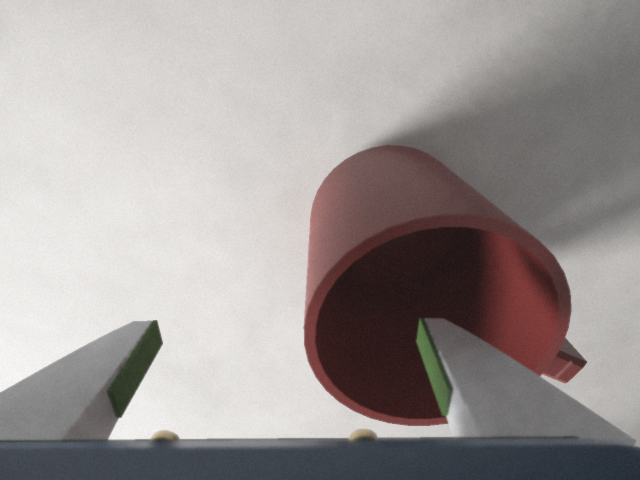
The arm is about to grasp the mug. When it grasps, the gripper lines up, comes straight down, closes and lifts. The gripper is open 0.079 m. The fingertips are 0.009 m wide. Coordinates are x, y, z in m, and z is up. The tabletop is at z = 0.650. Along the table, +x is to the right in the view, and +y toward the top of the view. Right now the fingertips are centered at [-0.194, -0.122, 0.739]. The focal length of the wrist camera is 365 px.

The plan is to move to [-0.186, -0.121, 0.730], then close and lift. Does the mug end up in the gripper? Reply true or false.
true

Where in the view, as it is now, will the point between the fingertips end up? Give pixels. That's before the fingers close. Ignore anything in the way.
[317, 308]
